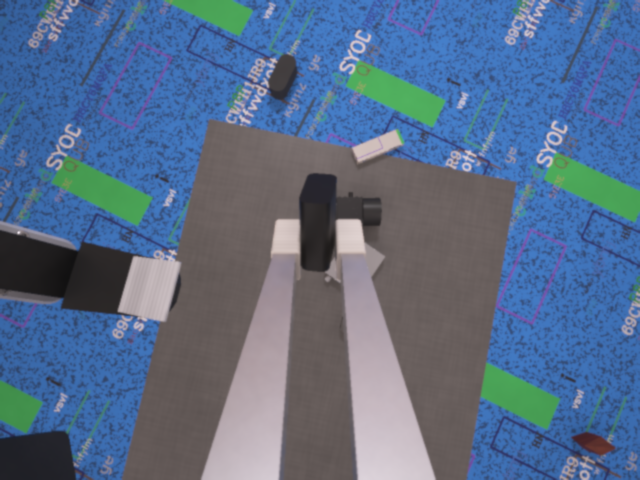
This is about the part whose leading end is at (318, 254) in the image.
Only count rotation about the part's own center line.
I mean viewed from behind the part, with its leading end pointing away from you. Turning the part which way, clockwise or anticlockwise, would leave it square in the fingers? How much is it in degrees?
9° anticlockwise

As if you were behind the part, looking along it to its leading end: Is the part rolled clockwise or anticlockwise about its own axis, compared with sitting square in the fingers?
Clockwise
